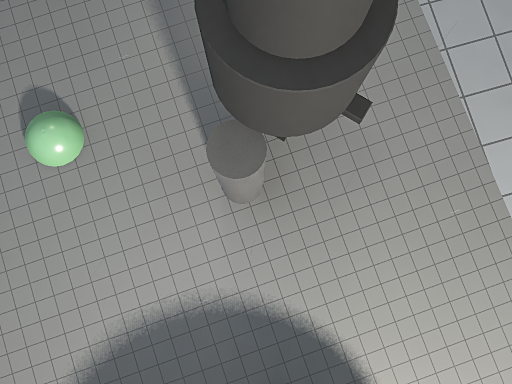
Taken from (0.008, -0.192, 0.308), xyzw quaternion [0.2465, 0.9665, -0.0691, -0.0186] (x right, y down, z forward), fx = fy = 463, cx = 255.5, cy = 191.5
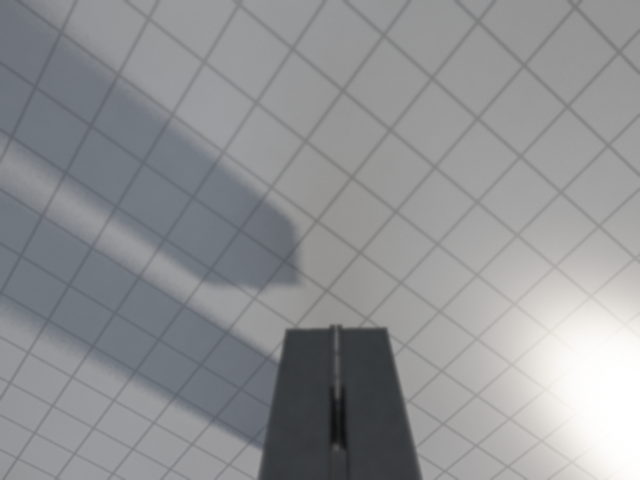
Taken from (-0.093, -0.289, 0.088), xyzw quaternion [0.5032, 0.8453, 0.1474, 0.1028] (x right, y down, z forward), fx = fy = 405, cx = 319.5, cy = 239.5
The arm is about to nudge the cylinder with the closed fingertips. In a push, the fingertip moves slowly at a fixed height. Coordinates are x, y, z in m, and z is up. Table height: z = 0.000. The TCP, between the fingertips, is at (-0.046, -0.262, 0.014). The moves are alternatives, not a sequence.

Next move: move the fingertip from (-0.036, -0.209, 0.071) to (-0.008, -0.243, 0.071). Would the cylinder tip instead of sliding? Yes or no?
Yes

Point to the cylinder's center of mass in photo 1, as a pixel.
(239, 169)

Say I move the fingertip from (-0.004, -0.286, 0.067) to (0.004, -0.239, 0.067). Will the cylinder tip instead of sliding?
Yes.
